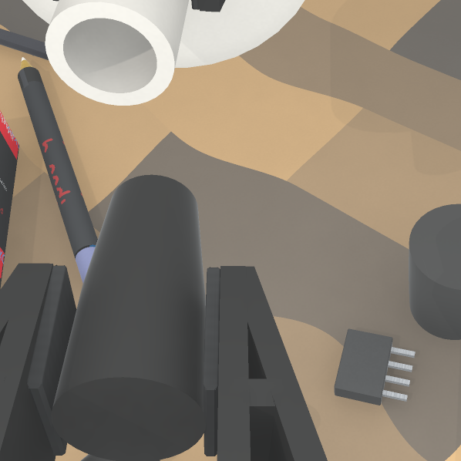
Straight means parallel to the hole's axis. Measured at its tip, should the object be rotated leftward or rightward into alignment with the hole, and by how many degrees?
Rightward, 2°
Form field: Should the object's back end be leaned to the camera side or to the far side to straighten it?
The back end should be leaned 11° to the far side.
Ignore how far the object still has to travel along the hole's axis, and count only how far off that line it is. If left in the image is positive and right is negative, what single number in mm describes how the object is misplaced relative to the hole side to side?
-11.3 mm
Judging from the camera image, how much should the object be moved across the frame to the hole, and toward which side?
11.3 mm toward the left
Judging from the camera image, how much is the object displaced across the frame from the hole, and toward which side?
11.3 mm toward the right
